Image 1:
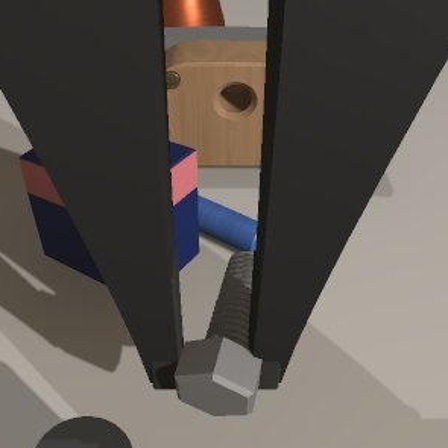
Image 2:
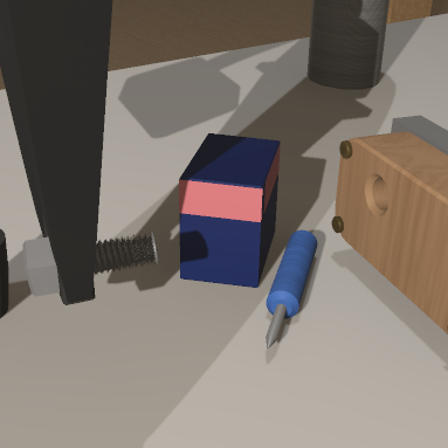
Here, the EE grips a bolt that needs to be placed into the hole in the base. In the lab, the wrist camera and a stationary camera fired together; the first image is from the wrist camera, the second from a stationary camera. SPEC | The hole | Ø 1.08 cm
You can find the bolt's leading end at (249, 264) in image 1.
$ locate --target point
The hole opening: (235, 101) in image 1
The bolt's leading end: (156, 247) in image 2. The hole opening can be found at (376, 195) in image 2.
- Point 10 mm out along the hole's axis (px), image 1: (236, 114)
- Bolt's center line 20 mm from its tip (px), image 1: (230, 336)
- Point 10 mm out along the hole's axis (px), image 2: (351, 199)
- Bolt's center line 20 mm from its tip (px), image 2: (85, 259)
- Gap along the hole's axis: 76 mm
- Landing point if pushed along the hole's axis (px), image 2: (377, 208)
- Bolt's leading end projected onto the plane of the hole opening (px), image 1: (239, 112)
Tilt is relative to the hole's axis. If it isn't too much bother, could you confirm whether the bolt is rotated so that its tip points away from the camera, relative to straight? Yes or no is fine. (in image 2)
No
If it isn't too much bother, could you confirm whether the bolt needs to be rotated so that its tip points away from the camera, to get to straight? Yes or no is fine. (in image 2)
Yes
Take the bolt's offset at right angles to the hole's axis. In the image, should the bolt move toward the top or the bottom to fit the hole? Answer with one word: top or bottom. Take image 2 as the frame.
top
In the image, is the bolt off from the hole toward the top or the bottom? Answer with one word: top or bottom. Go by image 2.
bottom
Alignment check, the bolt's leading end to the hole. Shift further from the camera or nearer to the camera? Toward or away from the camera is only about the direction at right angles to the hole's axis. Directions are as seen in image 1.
Nearer
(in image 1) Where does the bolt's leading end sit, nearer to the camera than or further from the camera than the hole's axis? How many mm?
4 mm further
